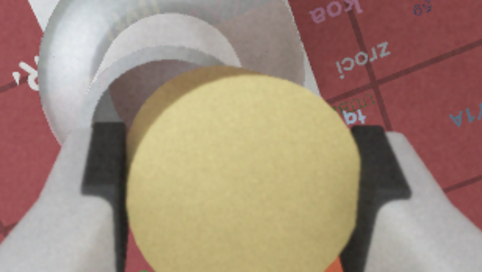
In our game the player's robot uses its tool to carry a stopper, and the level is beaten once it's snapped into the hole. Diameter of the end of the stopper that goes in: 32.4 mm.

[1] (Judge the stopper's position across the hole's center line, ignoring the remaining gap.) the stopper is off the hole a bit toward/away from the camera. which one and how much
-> toward, 2.1 mm
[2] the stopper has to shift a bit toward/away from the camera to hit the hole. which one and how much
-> away, 2.1 mm
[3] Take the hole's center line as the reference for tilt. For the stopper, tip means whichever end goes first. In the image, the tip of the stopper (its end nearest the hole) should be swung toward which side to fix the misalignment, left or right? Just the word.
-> right
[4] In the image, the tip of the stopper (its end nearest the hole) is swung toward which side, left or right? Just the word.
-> left
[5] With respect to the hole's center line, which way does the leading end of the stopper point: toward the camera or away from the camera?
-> Away
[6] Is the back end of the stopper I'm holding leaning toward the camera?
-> Yes.
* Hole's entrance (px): [169, 137]
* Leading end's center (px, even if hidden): [197, 133]
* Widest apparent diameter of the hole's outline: 157 px
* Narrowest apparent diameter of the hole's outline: 149 px
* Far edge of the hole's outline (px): [171, 209]
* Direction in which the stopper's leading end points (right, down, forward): [-0.13, -0.25, 0.96]
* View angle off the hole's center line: 18°
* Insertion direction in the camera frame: [0.00, -0.35, 0.94]
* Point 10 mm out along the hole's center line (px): [168, 152]
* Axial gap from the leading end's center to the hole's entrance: 4.2 mm
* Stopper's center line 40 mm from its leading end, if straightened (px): [204, 212]
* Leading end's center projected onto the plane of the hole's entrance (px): [197, 127]
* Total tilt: 10°
